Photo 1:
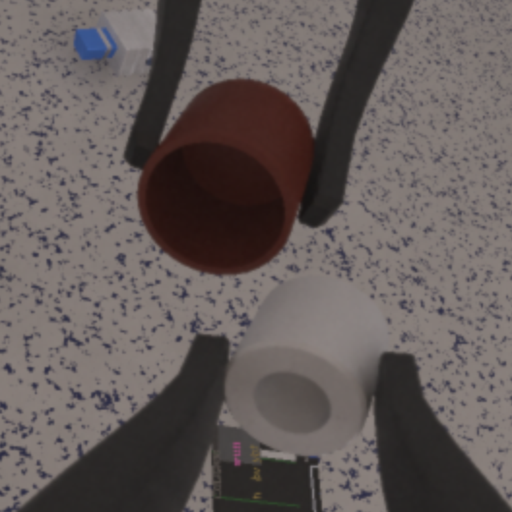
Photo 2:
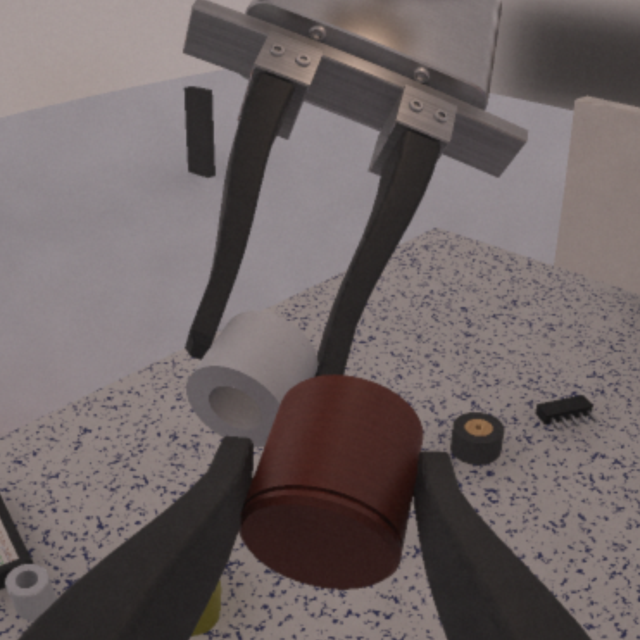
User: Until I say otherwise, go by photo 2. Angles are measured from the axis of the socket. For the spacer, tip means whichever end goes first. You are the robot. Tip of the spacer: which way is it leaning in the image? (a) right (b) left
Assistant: b
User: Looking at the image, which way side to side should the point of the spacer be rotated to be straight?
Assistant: Right
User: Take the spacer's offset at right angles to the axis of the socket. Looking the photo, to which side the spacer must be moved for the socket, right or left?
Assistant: Right
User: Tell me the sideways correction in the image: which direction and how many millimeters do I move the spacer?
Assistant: Right, 24.3 mm
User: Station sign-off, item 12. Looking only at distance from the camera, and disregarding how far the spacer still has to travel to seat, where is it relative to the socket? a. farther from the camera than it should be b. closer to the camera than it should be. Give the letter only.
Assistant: a
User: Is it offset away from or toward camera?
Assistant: Away
